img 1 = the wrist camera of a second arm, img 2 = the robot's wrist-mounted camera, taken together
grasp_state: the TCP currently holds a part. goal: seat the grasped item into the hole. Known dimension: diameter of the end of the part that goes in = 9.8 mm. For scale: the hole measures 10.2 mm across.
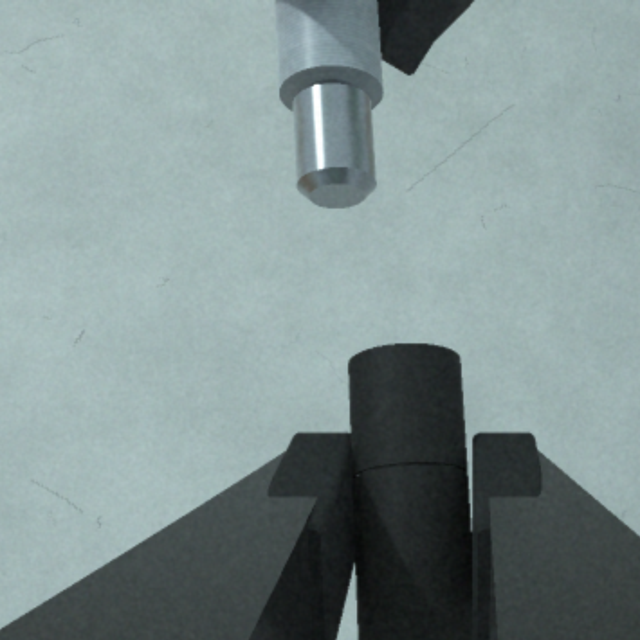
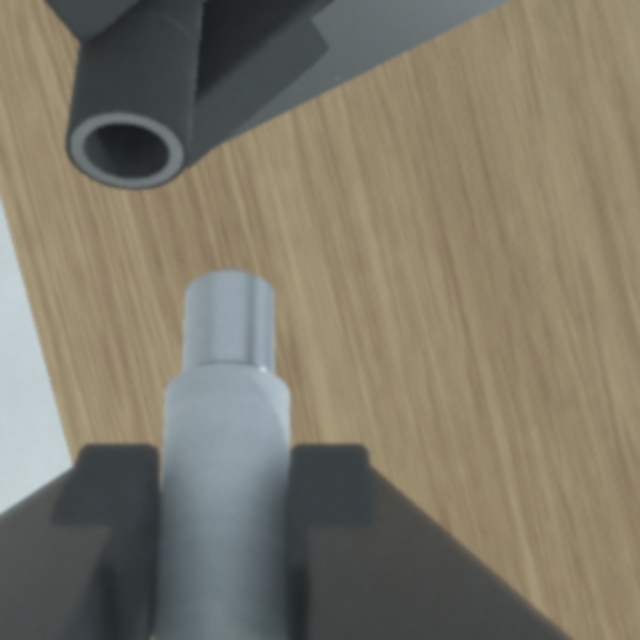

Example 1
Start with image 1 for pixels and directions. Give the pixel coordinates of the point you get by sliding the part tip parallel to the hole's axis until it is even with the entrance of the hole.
[342, 334]
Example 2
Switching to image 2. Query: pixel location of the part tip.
[230, 285]
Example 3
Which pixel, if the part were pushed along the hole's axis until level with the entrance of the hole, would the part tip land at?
[239, 157]
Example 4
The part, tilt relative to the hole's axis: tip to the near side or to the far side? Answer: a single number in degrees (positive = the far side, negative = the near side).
0.2
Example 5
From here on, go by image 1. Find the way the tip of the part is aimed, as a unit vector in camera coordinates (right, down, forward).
[0.08, 0.97, -0.23]
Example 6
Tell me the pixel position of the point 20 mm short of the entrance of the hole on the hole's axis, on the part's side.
[397, 219]
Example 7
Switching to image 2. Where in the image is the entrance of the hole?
[126, 151]
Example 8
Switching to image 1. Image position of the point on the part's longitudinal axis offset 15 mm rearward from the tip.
[331, 86]
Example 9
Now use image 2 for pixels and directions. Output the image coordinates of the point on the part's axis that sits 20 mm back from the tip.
[226, 445]
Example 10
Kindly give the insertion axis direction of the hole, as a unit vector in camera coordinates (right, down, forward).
[0.05, -0.88, 0.48]
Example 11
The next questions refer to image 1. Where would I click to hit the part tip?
[337, 196]
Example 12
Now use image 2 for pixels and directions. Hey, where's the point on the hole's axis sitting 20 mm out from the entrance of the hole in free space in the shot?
[109, 294]
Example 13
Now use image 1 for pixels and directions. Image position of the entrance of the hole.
[404, 362]
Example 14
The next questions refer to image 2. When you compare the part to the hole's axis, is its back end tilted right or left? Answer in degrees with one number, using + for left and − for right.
-2.0
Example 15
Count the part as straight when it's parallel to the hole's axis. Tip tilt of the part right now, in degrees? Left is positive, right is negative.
+2.0°
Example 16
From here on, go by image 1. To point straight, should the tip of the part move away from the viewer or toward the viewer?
toward
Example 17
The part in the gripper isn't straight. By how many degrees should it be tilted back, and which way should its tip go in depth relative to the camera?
1.7°, tip toward the camera
